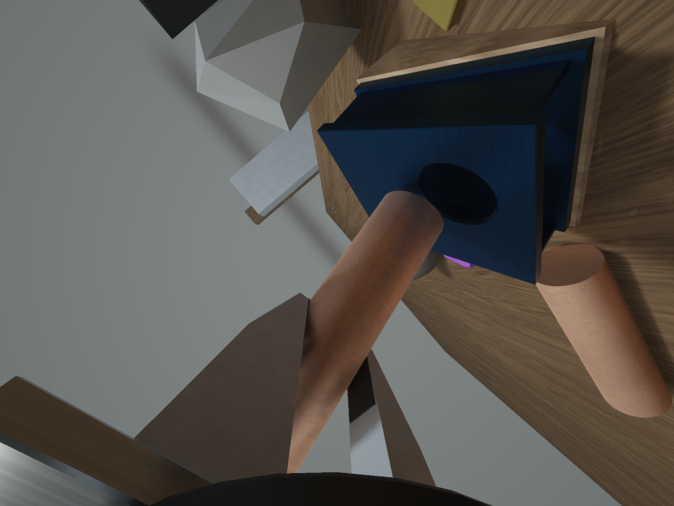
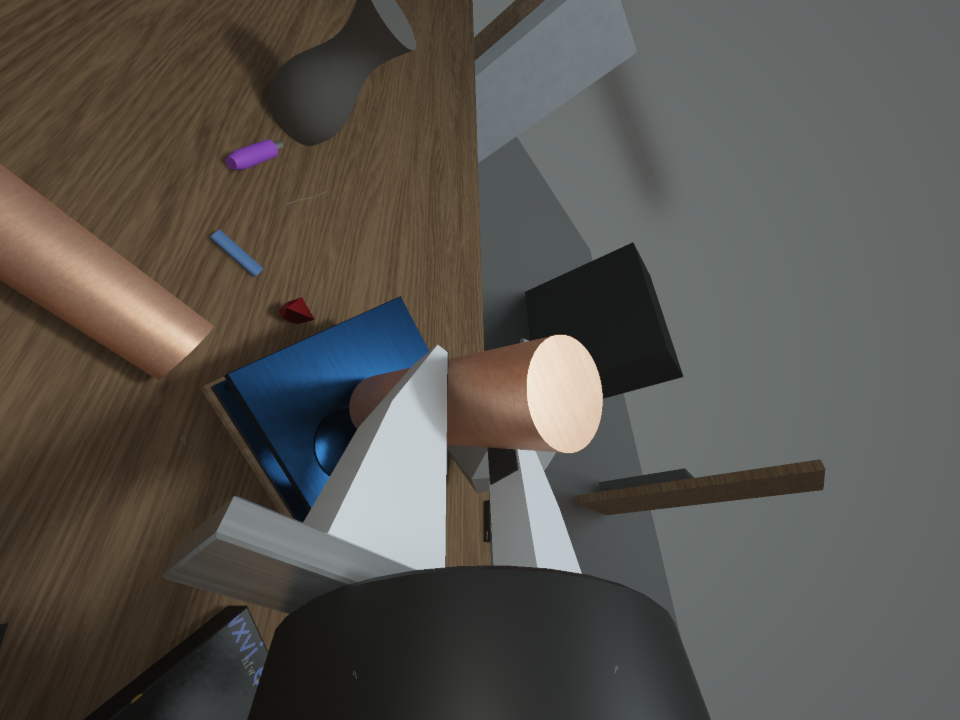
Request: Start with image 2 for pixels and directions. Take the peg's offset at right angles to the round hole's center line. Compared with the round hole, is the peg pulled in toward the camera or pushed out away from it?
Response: Pushed out
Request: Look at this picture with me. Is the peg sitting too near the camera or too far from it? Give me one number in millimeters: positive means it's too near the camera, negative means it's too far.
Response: -12.8 mm
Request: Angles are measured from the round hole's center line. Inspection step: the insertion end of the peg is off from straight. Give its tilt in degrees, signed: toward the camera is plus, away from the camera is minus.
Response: -3°
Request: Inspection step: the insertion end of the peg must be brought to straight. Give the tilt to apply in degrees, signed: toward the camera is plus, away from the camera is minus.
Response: 3°
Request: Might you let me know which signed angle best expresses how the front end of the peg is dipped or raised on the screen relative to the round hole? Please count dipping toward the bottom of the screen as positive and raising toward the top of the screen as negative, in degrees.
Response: -4°
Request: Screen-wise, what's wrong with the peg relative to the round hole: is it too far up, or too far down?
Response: It's too far up on the screen.
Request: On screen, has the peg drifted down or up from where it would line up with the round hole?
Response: Up
